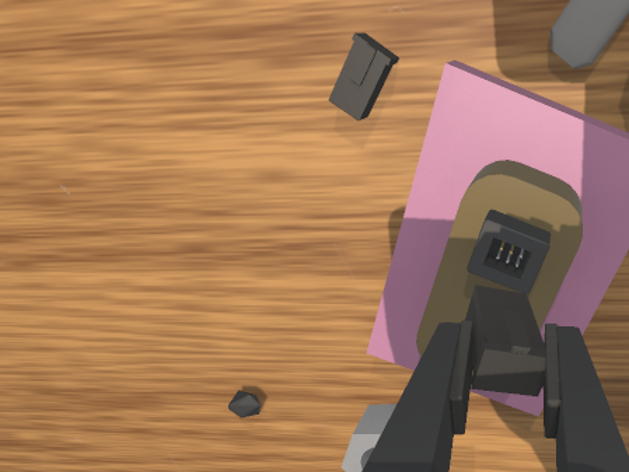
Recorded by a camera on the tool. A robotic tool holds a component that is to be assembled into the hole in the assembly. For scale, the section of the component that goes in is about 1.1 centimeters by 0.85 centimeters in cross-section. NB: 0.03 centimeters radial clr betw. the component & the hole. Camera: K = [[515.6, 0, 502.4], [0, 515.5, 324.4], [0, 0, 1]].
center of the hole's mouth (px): [507, 258]
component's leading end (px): [495, 305]
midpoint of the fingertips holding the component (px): [508, 339]
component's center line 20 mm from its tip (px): [510, 366]
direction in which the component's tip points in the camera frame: [-0.15, -0.57, 0.81]
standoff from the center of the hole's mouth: 41.3 mm
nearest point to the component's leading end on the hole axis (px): [485, 333]
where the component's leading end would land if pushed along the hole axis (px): [515, 236]
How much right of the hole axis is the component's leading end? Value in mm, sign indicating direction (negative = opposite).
0.4
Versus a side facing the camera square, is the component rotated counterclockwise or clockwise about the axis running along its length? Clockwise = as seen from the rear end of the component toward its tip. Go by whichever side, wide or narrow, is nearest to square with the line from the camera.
clockwise
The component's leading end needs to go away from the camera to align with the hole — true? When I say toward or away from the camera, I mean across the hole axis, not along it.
yes
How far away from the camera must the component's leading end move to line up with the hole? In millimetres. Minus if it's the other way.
7.2
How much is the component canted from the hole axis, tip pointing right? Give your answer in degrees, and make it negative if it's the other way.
-16
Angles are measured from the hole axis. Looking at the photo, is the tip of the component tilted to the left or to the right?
To the left.
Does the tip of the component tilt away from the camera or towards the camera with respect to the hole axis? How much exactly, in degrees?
towards, 1 deg
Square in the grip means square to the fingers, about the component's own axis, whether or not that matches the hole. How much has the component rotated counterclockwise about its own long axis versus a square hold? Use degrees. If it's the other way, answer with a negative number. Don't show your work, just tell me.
-16
